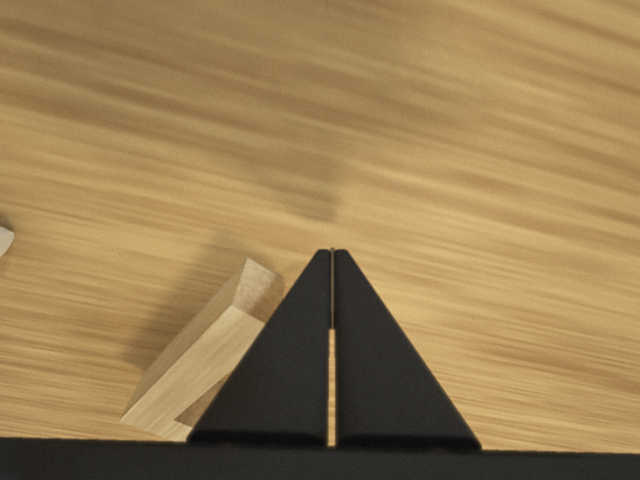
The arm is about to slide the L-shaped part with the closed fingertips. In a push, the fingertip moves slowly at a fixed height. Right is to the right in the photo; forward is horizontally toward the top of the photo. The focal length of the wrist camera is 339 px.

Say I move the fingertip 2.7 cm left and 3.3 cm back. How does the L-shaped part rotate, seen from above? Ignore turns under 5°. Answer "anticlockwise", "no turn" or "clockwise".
no turn

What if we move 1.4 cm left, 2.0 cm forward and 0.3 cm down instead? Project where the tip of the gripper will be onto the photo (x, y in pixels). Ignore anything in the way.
(290, 201)

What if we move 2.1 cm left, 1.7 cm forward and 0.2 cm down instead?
(269, 207)
